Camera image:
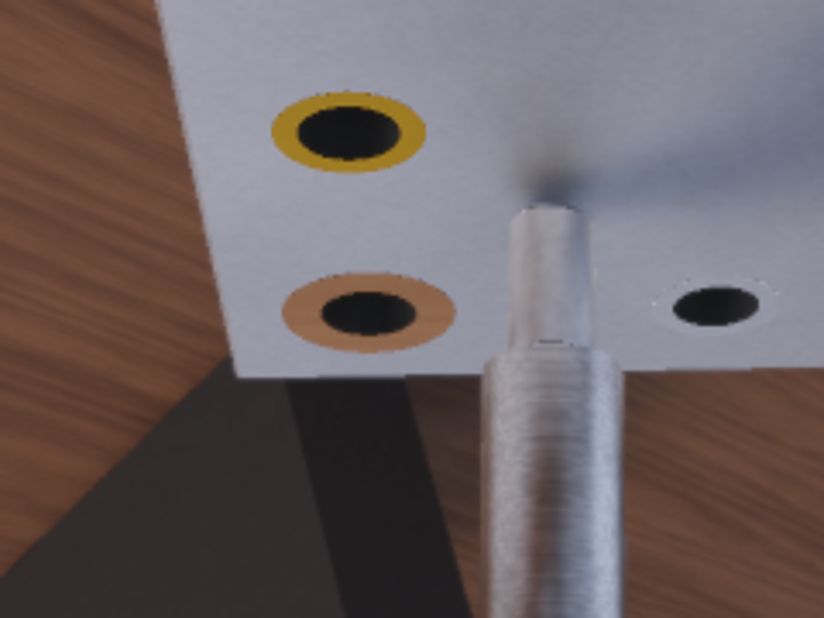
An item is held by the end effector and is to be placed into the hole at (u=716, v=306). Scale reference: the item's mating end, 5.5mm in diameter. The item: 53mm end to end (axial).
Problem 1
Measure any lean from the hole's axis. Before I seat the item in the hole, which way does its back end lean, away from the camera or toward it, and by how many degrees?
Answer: Away from the camera, by 2 degrees.
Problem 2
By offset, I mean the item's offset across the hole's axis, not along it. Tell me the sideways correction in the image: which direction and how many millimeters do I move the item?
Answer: Right, 10.7 mm
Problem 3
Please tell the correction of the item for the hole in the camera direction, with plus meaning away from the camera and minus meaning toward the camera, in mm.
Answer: +16.3 mm
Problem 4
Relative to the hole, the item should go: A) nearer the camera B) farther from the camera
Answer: B
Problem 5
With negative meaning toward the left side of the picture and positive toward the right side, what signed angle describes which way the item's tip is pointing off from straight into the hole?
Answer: +2°
